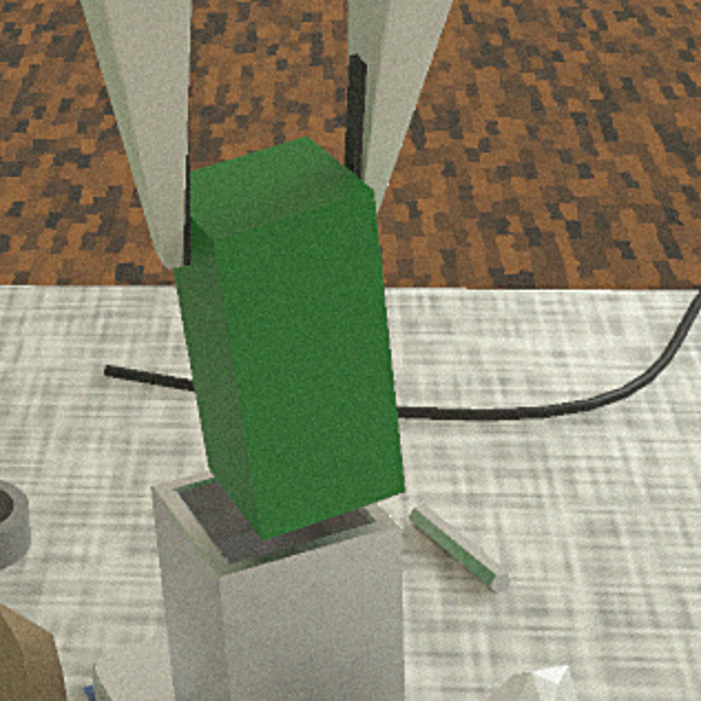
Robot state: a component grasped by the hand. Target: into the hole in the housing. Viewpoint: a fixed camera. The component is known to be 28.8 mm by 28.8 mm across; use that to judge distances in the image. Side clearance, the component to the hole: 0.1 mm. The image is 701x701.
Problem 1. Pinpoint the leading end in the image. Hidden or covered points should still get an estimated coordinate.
[304, 480]
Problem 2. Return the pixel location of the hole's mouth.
[272, 504]
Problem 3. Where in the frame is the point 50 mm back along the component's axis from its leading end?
[270, 242]
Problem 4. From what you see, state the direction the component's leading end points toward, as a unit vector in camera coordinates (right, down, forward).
[0.18, 0.79, 0.59]
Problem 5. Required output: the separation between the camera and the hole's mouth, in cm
35.9 cm
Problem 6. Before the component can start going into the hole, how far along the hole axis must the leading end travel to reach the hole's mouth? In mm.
7.5 mm
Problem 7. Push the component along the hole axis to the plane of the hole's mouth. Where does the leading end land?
[306, 513]
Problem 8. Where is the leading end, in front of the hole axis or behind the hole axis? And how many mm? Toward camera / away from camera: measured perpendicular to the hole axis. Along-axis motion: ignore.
In front, 3.9 mm
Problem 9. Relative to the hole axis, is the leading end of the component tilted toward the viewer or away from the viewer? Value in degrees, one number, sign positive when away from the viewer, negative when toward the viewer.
1
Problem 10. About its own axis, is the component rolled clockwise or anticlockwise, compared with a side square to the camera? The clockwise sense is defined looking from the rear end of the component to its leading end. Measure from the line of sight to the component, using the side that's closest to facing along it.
Anticlockwise
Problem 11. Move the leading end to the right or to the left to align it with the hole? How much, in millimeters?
Left, 6.5 mm
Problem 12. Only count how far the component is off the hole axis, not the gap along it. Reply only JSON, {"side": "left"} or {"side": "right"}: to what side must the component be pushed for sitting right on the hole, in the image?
{"side": "left"}
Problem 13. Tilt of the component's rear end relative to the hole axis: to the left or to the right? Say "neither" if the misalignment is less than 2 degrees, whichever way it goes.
Left
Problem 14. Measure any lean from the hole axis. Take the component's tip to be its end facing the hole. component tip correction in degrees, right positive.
-4
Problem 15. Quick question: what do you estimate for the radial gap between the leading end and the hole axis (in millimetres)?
7.6 mm
